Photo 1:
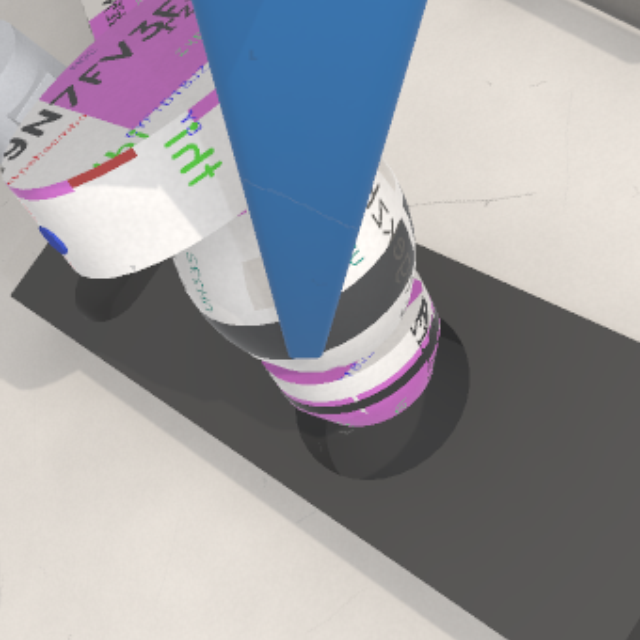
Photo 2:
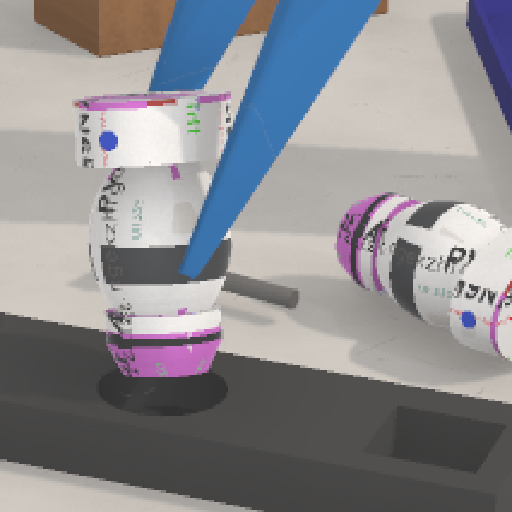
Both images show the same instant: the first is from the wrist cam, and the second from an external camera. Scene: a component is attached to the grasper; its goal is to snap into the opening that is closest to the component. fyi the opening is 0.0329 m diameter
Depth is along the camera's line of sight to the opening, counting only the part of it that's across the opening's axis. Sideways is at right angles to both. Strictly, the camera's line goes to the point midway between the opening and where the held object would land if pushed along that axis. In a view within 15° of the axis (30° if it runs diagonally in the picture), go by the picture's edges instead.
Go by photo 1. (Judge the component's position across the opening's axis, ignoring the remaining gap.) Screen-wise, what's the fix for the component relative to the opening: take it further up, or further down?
Take it further down on the screen.
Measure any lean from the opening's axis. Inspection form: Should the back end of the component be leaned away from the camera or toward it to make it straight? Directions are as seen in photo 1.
The back end should be leaned 12.1° toward the camera.
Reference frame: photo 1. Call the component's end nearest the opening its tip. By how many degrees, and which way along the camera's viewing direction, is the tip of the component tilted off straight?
12.1° toward the camera
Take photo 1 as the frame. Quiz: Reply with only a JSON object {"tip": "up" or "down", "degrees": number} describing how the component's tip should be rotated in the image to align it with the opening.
{"tip": "up", "degrees": 11.2}
